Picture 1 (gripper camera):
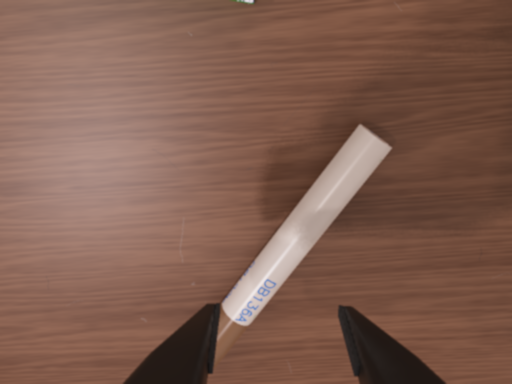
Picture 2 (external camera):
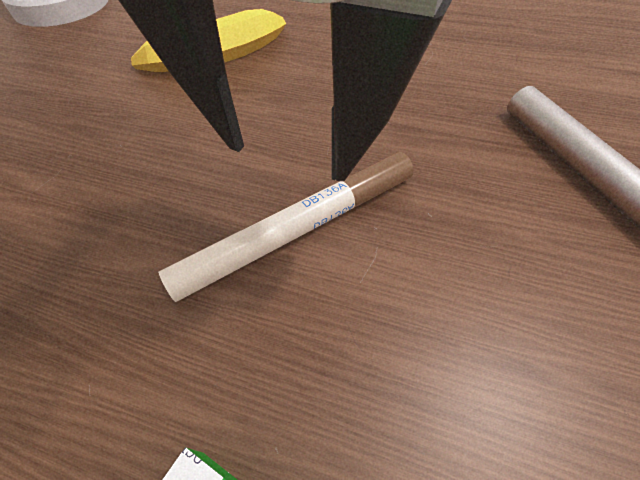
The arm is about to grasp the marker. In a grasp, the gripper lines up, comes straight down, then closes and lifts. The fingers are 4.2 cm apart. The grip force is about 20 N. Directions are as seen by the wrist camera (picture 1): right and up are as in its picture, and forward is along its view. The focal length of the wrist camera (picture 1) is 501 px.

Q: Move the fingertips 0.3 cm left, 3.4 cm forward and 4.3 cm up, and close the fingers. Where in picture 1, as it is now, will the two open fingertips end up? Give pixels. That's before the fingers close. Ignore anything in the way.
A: (219, 189) and (317, 191)

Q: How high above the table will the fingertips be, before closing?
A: 0.4 cm

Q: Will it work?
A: No.

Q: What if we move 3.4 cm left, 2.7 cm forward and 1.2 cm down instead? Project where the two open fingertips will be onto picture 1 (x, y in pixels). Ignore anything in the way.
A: (142, 322) and (244, 324)

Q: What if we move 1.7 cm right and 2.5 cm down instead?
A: (268, 377) and (386, 379)
